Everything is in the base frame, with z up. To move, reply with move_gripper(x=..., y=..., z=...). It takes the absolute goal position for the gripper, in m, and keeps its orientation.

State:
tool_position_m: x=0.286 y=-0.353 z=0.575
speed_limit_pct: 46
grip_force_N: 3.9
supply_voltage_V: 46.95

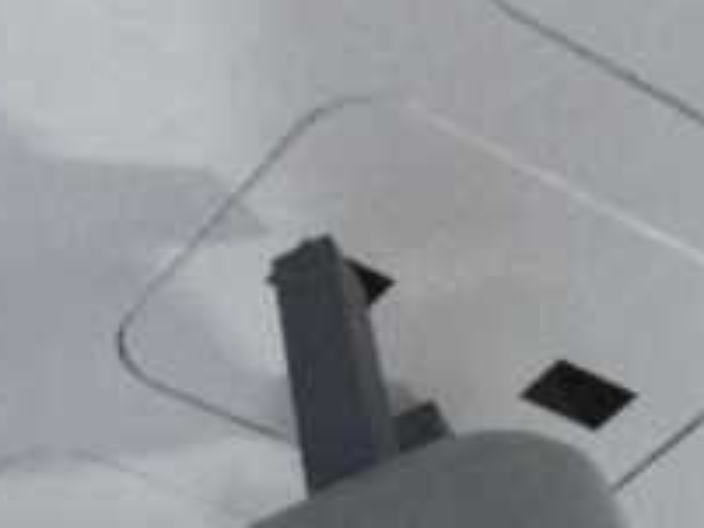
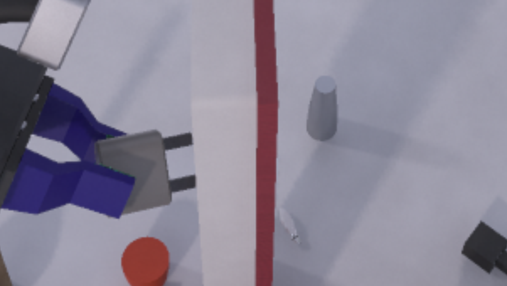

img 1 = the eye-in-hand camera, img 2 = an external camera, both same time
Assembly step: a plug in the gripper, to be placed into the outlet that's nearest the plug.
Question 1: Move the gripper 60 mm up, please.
move_gripper(x=0.286, y=-0.353, z=0.635)
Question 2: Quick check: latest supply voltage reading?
46.95 V
